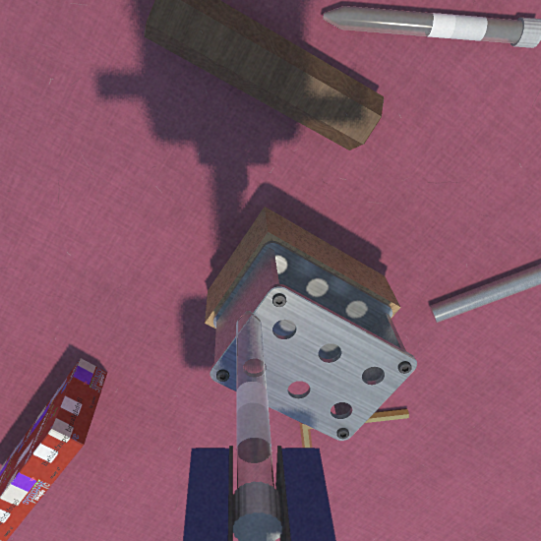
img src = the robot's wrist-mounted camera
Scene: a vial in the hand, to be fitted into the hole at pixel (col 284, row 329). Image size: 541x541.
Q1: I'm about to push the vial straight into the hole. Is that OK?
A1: No. Move the vial 13.8 mm right and 17.0 mm farther from the camera. Then slide it straight in.

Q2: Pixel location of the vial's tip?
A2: x=248, y=313

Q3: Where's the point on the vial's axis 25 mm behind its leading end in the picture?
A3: x=250, y=351

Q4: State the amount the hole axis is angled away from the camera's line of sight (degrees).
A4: 34

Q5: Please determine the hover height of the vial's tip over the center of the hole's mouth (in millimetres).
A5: 11.8

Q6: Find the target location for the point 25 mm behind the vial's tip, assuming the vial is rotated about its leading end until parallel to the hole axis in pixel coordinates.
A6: x=250, y=351

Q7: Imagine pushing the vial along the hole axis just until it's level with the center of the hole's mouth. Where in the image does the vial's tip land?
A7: x=247, y=297

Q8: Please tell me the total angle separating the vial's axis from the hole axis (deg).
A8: 0
